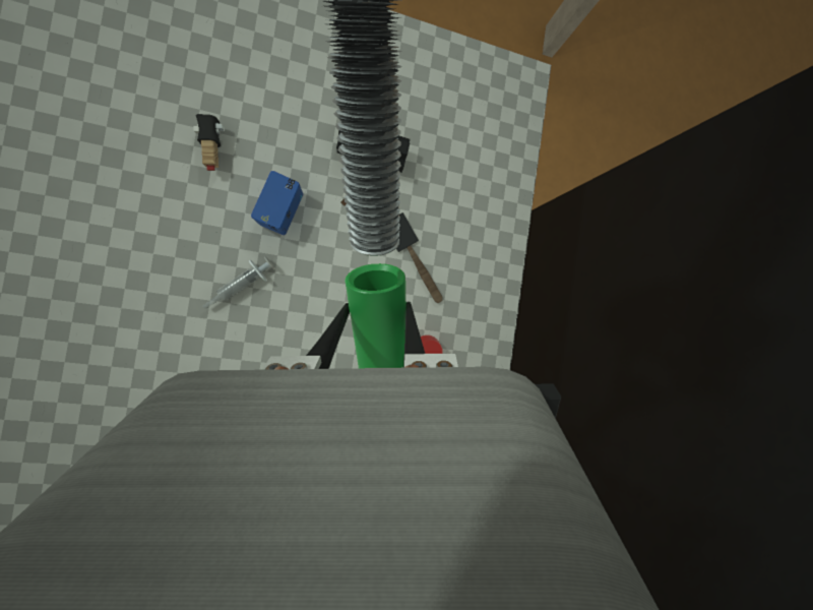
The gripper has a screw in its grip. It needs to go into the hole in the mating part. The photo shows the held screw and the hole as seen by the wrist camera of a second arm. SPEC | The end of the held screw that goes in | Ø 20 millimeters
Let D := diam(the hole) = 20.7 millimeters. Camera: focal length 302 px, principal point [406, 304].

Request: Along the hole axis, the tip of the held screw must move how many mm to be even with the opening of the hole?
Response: 21.0 mm

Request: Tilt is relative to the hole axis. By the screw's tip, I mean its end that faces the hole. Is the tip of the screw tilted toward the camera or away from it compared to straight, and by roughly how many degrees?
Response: Away from the camera, 9°

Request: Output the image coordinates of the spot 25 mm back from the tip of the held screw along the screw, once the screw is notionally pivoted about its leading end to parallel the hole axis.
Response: [369, 175]

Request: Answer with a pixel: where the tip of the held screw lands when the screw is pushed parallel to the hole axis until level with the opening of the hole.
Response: [378, 288]

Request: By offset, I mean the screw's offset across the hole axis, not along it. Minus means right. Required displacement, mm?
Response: 1.0 mm

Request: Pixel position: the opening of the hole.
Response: [375, 276]

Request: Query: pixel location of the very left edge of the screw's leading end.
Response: [351, 244]

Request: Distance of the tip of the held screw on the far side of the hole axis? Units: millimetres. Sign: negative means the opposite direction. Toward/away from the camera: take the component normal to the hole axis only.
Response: -10.9

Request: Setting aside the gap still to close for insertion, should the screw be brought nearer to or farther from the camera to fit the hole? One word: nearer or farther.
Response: farther

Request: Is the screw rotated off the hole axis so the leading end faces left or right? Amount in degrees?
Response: 1 degree left

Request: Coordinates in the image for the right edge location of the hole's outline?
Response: [397, 275]

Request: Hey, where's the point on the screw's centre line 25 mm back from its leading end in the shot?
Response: [371, 178]
